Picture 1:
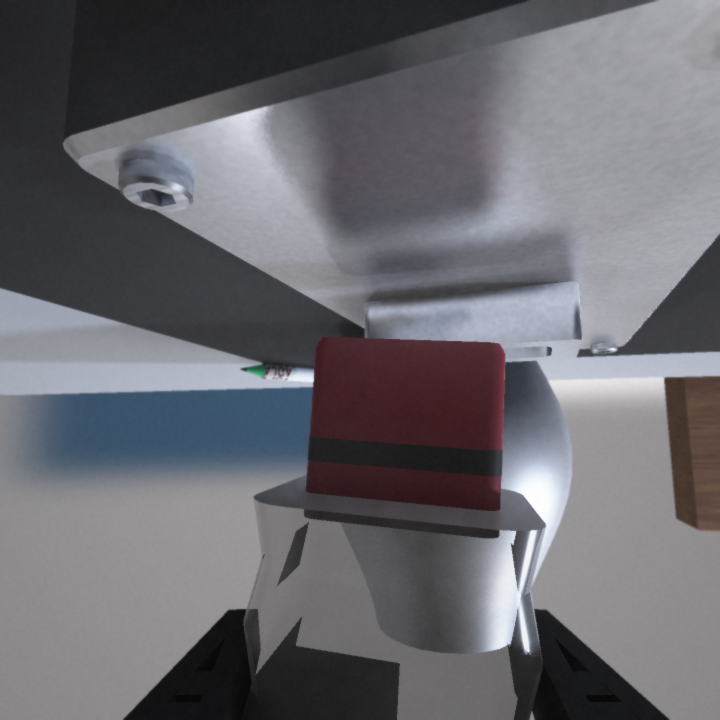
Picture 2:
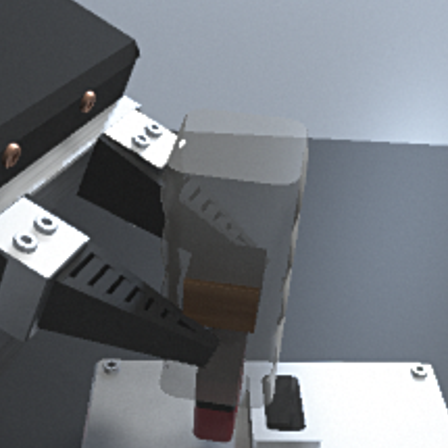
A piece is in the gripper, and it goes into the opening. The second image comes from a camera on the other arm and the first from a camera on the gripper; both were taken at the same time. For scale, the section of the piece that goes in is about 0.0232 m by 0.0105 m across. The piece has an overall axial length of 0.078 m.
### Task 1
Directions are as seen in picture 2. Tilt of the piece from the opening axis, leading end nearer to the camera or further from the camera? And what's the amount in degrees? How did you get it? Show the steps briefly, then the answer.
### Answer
If it were straight, the piece would be seen about 48° from end-on
It's seen about 44° from end-on
Its rear end leans 48 - 44 = 4° nearer to the camera, so its leading end points further from the camera
Answer: further, 4°

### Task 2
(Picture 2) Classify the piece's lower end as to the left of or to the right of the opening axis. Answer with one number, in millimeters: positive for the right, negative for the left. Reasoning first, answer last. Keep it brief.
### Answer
Leading end at (218, 411), opening at (283, 401)
Gap along the axis ≈ 1.0 mm
Pushed straight in, it lands at (217, 414)
Its miss has a component of 64.0 px to the left
Scale that way ≈ 3.61 px/mm
Offset = 64.0 / 3.61 = 17.7 mm
Answer: -17.7

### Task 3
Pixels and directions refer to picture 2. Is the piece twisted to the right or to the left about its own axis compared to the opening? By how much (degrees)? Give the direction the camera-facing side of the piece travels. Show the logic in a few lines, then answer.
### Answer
Across its leading end, its midline runs from (200, 408) to (235, 414)
Matched to the opening, that would run from (199, 410) to (236, 411)
So it's rolled about 9° to the left
Answer: left, 9°

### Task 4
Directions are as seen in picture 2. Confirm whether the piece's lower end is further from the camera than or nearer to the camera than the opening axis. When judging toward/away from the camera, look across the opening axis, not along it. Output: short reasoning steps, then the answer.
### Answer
Picture 2: leading end at (218, 411), opening at (283, 401)
Picture 1: leading end at (410, 345), opening at (473, 355)
Let g be the gap along the axis, d the offset away from picture 2's camera, and s the offset to the right in picture 2
s ≈ -17.7 mm
In picture 2 it looks -4.6 mm out along the axis: 0.76 g + 0.65 d + 0.04 s = -4.6
In picture 1 it looks -7.9 mm across the axis (right is positive): 1.0 d + 0.03 s = -7.9
Solving: g = 1.2 mm, d = -7.4 mm
Answer: nearer

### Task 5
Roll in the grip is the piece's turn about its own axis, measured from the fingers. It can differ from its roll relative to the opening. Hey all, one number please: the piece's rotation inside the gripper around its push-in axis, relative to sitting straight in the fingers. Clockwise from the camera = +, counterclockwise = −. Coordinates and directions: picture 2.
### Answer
-11°

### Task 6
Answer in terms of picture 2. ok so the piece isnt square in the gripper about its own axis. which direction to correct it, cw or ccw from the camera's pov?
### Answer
cw

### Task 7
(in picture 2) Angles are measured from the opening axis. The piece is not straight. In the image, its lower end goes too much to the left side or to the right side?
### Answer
left
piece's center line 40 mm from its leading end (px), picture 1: (393, 670)
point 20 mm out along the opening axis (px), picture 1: (477, 483)
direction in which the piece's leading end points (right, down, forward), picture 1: [0.06, -0.99, 0.09]
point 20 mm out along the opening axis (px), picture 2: (289, 344)
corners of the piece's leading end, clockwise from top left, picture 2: (206, 381), (241, 386), (230, 443), (193, 438)
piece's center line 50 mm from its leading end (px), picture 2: (230, 259)
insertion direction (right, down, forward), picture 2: [-0.03, 0.77, 0.63]
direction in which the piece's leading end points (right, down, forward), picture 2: [-0.06, 0.72, 0.69]
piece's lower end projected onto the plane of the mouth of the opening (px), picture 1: (410, 337)

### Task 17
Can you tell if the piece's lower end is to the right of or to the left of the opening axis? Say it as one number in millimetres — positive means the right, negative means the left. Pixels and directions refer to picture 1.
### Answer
-8.8

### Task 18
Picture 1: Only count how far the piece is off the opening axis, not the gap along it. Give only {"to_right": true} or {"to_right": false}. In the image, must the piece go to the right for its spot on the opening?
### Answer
{"to_right": true}
